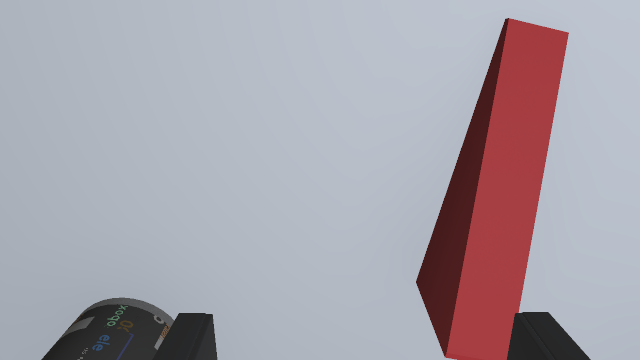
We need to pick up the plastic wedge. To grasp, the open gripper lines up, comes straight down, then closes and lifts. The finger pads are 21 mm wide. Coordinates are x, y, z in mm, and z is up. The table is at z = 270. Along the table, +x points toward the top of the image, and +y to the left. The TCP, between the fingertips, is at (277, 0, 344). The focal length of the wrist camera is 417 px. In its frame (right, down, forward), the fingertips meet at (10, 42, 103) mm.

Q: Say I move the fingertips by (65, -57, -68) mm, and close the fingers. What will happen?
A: It's held firmly, and lifts cleanly.

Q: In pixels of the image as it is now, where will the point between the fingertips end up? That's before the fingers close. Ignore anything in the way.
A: (514, 59)
